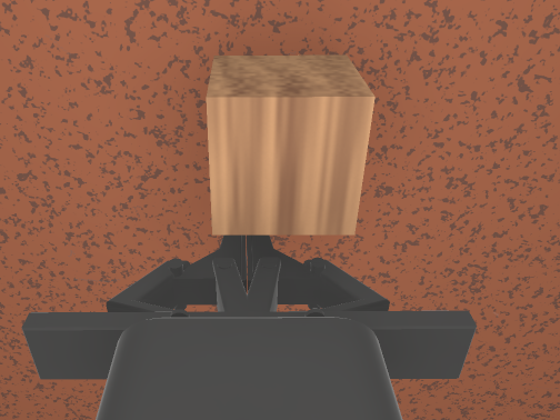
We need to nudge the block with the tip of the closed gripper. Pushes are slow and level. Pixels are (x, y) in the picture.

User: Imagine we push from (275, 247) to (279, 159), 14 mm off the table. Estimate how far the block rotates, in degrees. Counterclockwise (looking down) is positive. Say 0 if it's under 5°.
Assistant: 0
